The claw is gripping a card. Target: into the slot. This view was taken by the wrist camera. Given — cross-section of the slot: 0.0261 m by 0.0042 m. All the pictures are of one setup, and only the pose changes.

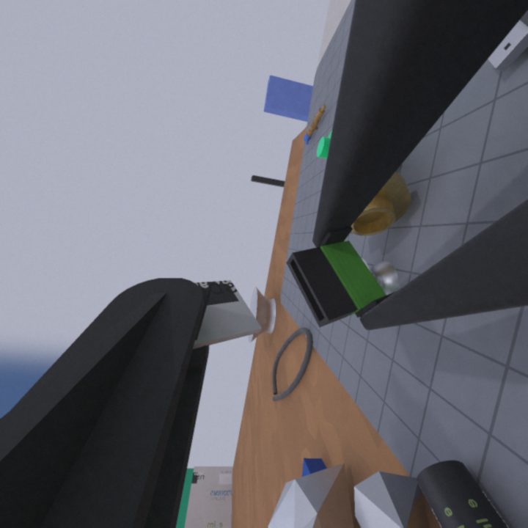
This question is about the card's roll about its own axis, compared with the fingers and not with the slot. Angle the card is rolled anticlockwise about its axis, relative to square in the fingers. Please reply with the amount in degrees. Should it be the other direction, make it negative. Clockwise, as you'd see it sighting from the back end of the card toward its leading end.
-13.7

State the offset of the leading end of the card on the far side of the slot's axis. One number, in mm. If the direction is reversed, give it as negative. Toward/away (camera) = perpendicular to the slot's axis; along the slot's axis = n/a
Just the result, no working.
3.6

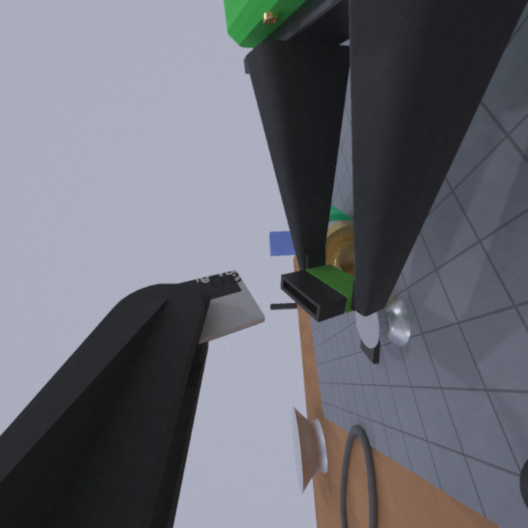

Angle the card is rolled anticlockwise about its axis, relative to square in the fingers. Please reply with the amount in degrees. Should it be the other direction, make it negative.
-8.8

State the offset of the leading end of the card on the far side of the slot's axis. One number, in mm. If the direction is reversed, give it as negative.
-15.3

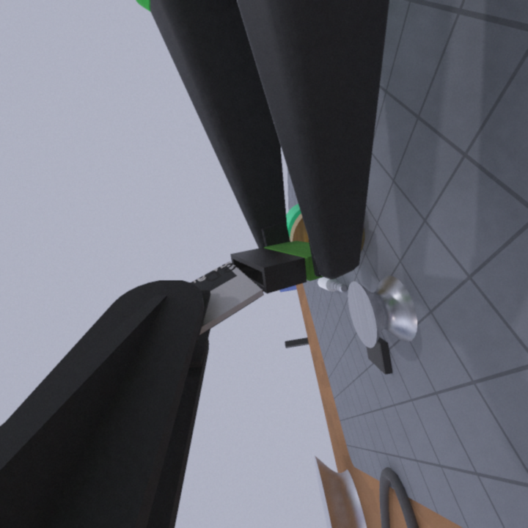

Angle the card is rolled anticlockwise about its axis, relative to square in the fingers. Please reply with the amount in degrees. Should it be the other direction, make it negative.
5.8

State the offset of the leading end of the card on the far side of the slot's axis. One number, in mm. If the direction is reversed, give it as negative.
-1.2

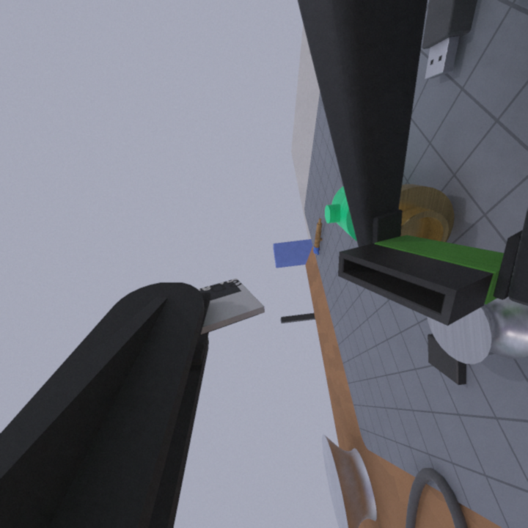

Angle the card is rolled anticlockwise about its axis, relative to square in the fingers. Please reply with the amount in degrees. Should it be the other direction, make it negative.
10.5

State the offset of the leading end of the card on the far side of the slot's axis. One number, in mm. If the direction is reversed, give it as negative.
32.5

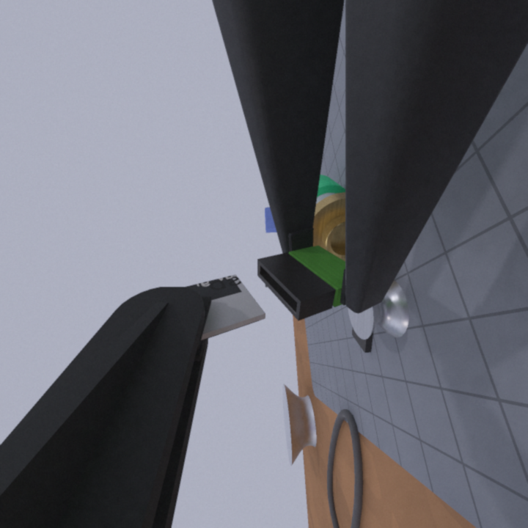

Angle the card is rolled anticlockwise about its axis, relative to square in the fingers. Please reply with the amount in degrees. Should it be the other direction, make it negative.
0.0

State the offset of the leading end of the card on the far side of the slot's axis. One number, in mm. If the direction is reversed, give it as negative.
0.0

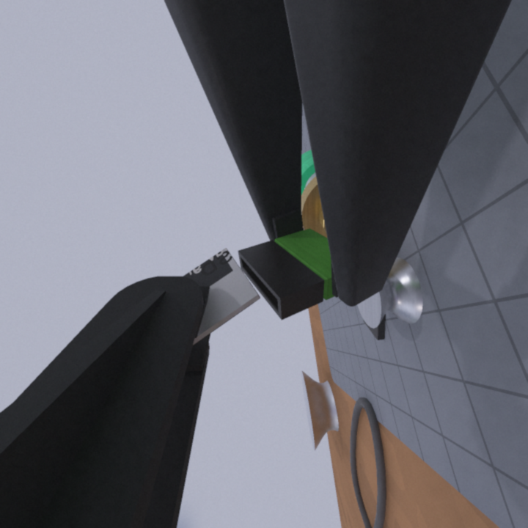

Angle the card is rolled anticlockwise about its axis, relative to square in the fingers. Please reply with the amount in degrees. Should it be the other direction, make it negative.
-9.9

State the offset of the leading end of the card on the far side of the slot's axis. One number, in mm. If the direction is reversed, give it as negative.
0.4

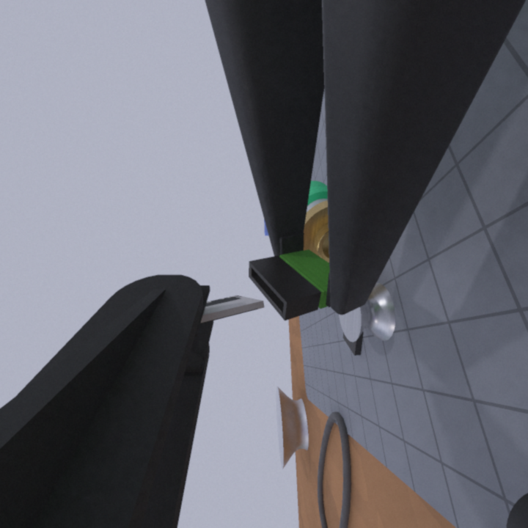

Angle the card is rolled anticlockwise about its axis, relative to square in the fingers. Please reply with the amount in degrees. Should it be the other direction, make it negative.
30.1

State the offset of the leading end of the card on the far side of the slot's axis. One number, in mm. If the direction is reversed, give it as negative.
-3.6
